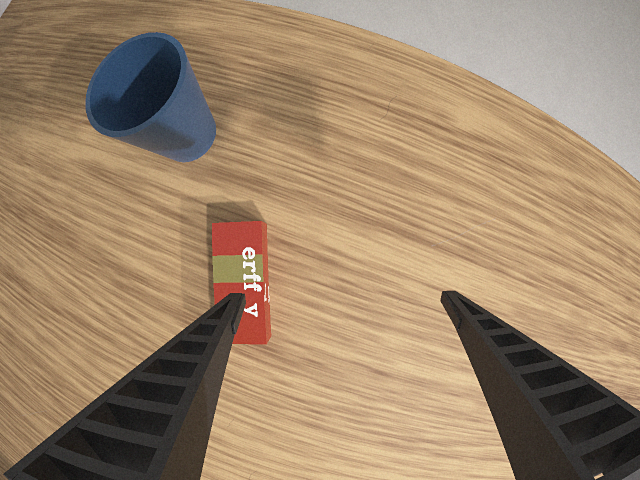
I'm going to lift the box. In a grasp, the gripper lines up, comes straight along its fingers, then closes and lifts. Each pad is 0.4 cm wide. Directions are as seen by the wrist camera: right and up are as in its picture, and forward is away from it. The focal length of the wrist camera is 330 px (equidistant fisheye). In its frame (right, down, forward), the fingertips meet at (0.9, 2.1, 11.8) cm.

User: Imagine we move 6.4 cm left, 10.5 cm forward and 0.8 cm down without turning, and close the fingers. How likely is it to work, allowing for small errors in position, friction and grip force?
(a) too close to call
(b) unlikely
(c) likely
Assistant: c
